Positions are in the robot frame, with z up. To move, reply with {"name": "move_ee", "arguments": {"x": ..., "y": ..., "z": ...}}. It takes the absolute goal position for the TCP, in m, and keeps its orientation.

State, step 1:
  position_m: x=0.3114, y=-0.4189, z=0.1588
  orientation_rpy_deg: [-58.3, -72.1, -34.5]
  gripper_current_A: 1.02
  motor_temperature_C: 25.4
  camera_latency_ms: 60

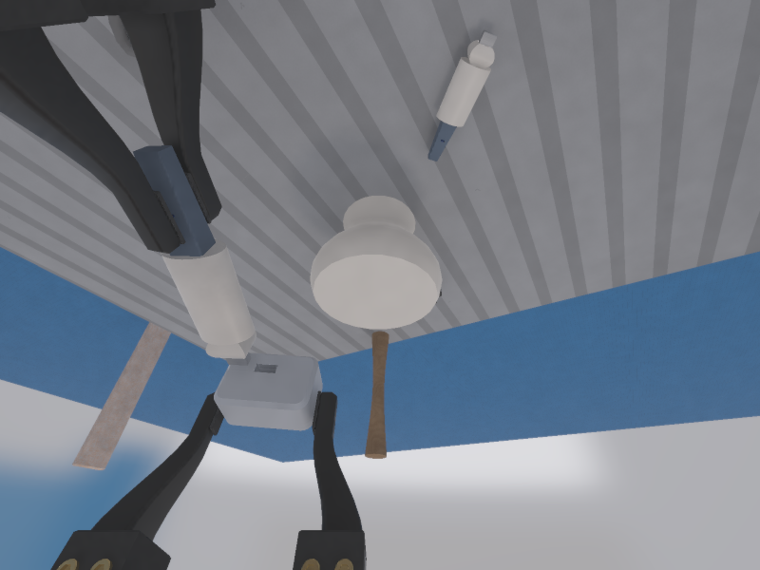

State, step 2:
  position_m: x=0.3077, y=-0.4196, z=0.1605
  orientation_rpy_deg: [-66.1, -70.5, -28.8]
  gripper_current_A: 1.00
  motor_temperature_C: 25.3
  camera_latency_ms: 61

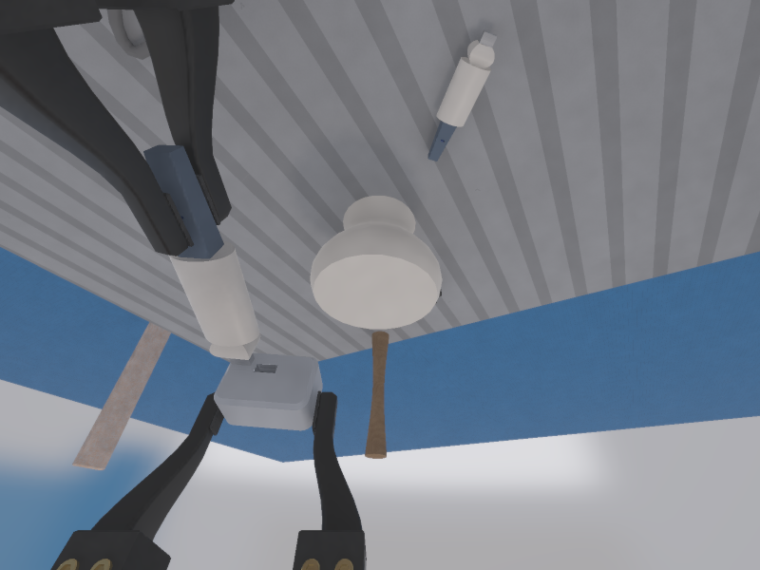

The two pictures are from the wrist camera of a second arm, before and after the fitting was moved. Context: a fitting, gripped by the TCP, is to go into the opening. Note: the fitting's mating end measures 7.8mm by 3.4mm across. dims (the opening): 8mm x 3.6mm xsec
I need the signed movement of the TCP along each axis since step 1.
x=-0.0037, y=-0.0007, z=0.0017

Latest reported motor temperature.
25.3 C

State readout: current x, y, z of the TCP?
x=0.3077, y=-0.4196, z=0.1605
